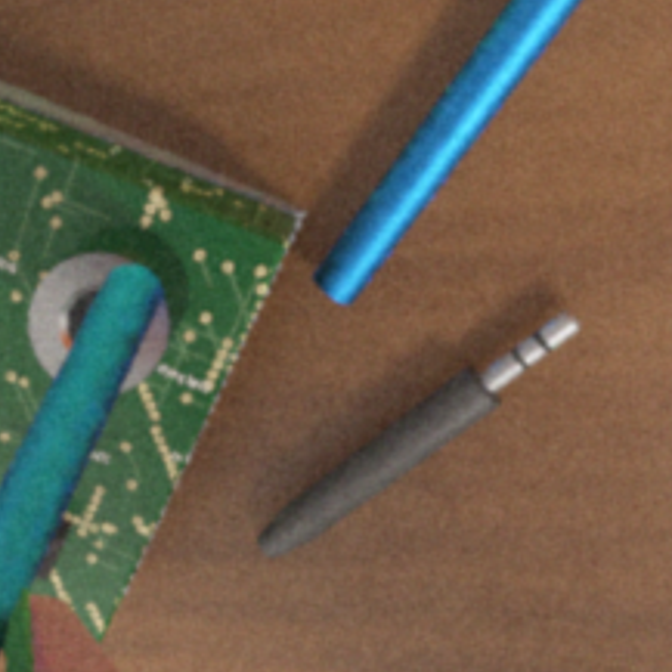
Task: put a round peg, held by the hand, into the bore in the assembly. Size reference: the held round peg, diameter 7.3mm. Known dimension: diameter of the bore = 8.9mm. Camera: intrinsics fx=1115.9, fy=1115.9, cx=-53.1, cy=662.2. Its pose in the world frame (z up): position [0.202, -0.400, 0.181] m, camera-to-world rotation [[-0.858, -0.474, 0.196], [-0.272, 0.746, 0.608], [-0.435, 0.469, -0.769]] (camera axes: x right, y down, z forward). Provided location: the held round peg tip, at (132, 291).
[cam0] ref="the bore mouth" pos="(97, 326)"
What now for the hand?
Tilt the round peg's rear end 4 degrees right and 21 degrees toward the top of the picture, pivoting on its leading end. Move the round peg 6 mm left and 8 mm toward the bottom of the picture. Then slide it straight in.
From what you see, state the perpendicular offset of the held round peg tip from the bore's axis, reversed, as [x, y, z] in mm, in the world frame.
[3.5, 9.0, 0.4]
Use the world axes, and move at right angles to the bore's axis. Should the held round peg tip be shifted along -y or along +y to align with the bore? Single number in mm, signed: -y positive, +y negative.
-9
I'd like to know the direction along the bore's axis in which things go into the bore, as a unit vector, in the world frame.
[0.12, 0.00, -0.99]
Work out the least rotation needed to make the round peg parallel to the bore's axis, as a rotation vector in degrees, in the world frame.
[21, 2, 3]
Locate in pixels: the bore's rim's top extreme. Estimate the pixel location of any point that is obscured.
(99, 292)
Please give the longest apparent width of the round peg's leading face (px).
61 px
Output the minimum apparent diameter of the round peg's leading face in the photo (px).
51 px
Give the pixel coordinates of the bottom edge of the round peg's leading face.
(133, 317)
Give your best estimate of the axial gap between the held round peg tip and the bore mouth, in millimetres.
10 mm
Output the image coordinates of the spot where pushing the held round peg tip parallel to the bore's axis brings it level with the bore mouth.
(148, 271)
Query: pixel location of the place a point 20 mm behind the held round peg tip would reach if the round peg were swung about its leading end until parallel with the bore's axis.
(95, 340)
